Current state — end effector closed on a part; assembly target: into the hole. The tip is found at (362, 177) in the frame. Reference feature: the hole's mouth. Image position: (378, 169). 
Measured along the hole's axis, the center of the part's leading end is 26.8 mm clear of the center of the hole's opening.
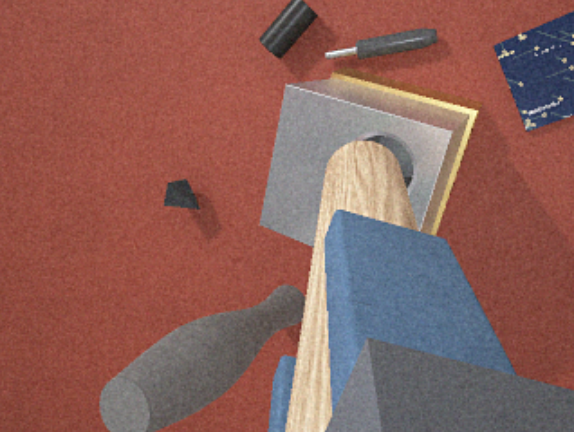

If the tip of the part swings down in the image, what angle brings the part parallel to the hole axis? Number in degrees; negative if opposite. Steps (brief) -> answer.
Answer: Tip at (362, 177)
20 mm back along its center line: (364, 200)
If it were straight, that would be at (341, 192)
The difference has a component of 6.6 px down in the image
At about 3.21 px/mm, that's 6.6 / 3.21 = 2.1 mm
Its tail end leans asin(2.1 / 20) = 6° that way, so its tip points up in the image
So: 6

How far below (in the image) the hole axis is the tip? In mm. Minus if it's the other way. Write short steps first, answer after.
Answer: Tip at (362, 177), hole at (378, 169)
Gap along the axis ≈ 26.8 mm
Pushed straight in, it lands at (384, 161)
Its miss has a component of 8.7 px up in the image
Scale that way ≈ 2.52 px/mm
Offset = 8.7 / 2.52 = 3.5 mm
So: -3.5

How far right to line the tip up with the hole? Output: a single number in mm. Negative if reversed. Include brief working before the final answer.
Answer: Tip at (362, 177), hole at (378, 169)
Gap along the axis ≈ 26.8 mm
Pushed straight in, it lands at (384, 161)
Its miss has a component of 5.6 px right
Scale that way ≈ 2.52 px/mm
Offset = 5.6 / 2.52 = 2.2 mm
So: -2.2

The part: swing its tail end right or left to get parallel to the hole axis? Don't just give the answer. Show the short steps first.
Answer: Tip at (362, 177)
20 mm back along its center line: (364, 200)
If it were straight, that would be at (341, 192)
The difference has a component of 21.3 px right
At about 3.2 px/mm, that's 21.3 / 3.2 = 6.7 mm
Its tail end leans asin(6.7 / 20) = 20° that way, so its tip points left
So: left
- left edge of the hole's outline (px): (347, 166)
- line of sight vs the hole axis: 20°
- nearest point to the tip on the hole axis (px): (356, 186)
